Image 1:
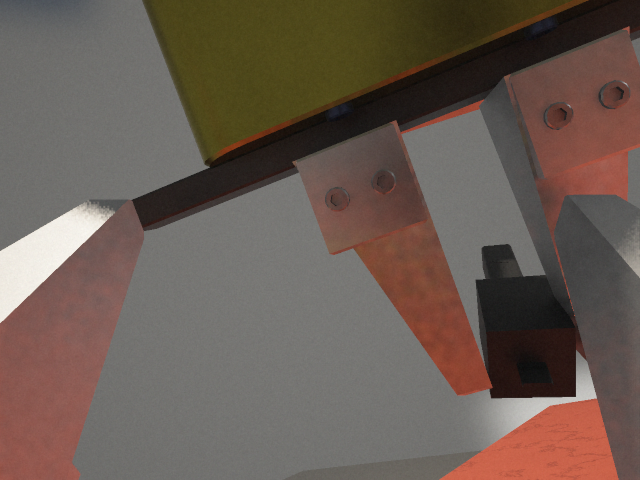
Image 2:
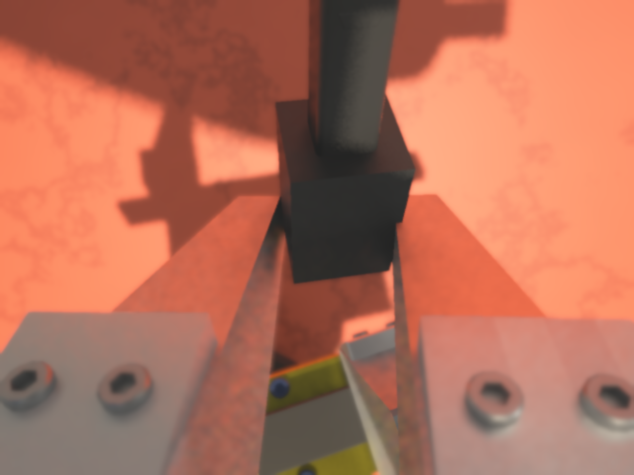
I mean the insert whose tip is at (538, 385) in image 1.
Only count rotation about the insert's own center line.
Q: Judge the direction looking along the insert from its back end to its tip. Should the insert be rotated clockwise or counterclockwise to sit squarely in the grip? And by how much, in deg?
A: 13° clockwise
